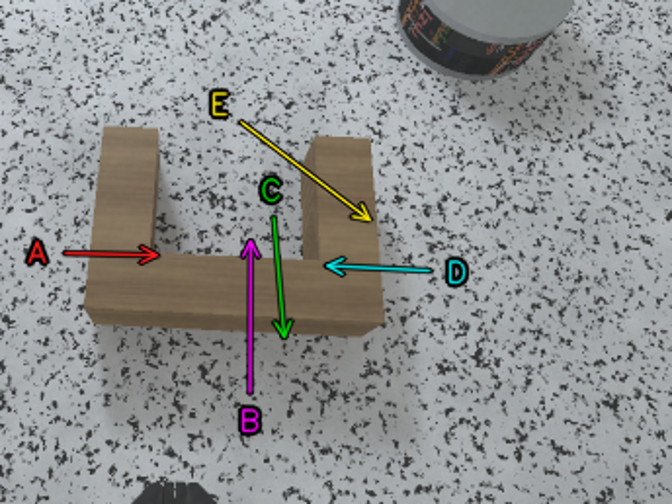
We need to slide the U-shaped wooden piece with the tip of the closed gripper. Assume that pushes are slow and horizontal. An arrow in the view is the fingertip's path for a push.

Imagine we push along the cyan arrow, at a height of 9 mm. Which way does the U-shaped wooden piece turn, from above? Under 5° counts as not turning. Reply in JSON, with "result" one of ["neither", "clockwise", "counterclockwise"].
{"result": "neither"}
